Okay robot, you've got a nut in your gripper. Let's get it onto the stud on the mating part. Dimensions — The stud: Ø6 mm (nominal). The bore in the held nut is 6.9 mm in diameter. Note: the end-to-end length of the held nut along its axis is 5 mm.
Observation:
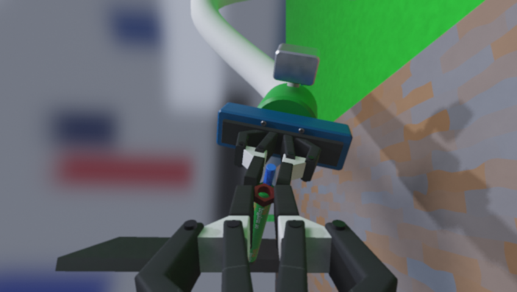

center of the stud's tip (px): [271, 166]
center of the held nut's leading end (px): [263, 198]
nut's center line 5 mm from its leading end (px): [264, 192]
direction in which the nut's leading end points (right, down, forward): [-0.13, 0.73, 0.67]
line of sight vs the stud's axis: 45 degrees
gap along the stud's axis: 5.9 mm
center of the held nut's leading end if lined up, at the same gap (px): [272, 160]
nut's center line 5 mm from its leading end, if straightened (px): [264, 191]
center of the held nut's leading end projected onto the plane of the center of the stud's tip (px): [261, 204]
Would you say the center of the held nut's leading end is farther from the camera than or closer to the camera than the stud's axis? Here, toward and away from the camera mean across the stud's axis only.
closer
